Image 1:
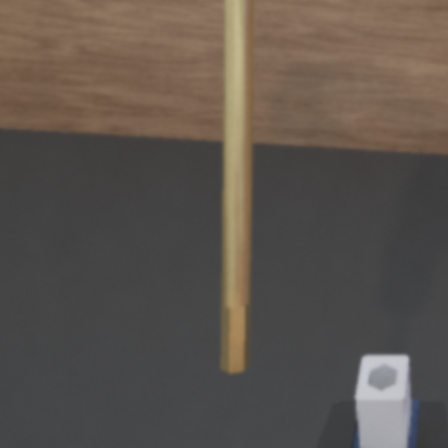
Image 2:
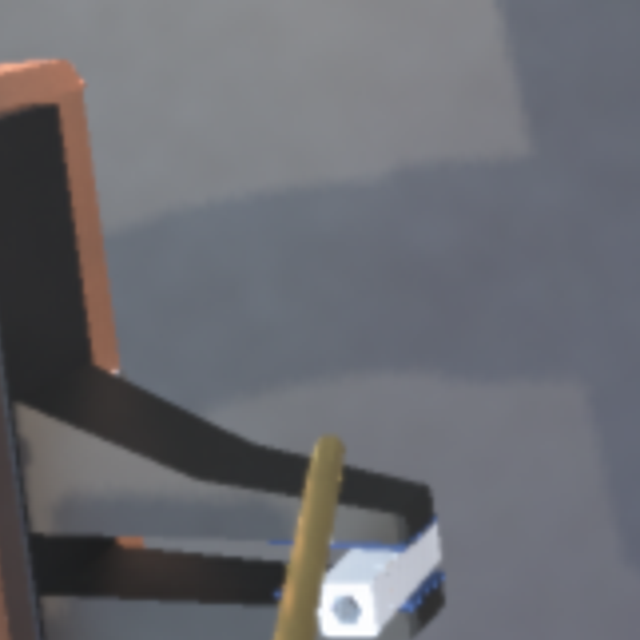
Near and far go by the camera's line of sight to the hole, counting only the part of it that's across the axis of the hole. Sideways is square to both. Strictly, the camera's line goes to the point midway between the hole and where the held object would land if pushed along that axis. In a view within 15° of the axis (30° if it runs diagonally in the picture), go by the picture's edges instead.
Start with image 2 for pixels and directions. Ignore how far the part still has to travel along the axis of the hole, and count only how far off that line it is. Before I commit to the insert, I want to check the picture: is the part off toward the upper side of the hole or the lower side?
It's off toward the upper side in the picture.
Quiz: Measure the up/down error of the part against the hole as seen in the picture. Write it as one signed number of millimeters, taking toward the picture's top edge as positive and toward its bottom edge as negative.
+16.5 mm
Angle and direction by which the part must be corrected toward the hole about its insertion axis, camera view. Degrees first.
7° counterclockwise
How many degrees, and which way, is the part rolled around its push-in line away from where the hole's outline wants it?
7° clockwise.
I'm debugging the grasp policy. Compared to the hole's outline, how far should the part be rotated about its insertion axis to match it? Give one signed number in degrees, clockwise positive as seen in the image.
-7°
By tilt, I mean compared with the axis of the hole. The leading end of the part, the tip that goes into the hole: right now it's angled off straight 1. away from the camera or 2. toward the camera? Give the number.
1
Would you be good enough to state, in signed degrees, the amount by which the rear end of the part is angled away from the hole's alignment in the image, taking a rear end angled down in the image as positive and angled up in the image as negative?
+14°
